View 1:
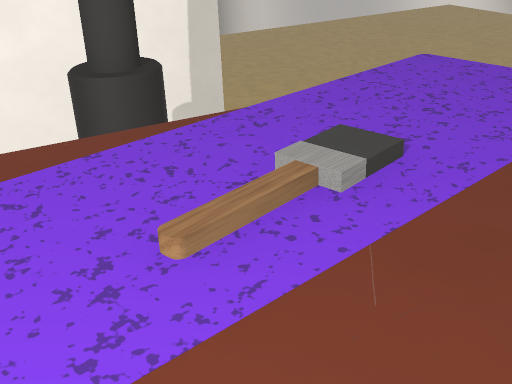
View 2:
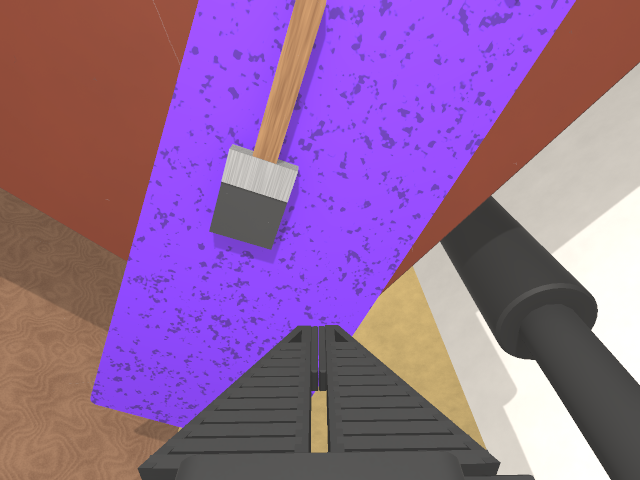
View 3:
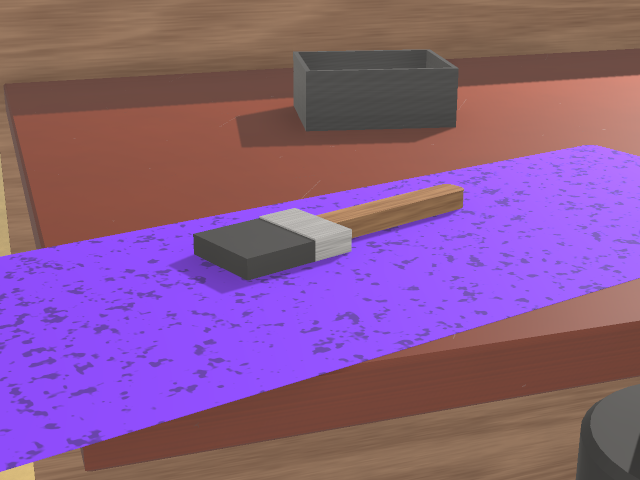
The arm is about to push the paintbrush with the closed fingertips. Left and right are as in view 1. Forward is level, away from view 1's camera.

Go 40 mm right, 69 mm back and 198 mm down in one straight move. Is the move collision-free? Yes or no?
No
